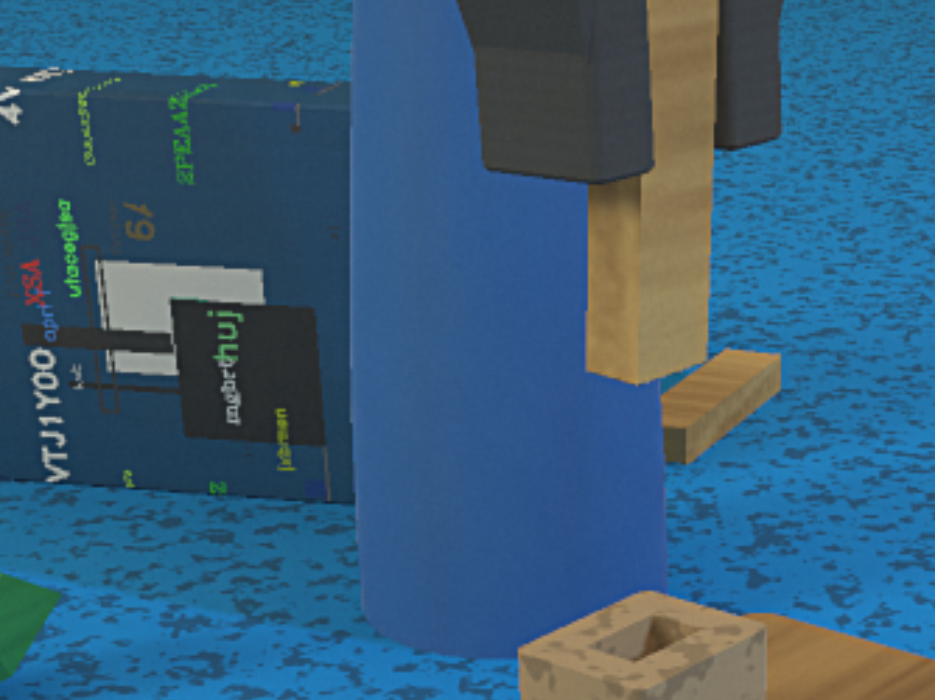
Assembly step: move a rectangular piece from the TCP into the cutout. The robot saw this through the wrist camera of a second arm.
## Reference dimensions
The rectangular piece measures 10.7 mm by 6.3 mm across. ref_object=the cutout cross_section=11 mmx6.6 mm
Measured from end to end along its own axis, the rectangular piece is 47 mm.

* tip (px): [647, 367]
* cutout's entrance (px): [644, 637]
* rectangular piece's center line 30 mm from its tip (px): [653, 50]
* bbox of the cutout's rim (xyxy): [584, 614, 702, 662]
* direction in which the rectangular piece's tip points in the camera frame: [-0.06, 0.89, 0.45]
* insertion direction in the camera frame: [-0.02, 0.90, 0.43]
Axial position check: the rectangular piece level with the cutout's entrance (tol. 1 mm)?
no
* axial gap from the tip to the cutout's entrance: 28.0 mm
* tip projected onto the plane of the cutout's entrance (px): [652, 632]
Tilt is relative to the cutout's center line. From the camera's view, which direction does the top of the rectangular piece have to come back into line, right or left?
Left
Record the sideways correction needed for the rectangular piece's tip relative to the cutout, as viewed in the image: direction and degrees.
Right, 2°
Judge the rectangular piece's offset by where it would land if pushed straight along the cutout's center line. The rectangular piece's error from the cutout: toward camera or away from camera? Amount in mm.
Away from camera, 1.3 mm.
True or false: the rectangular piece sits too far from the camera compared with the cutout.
True
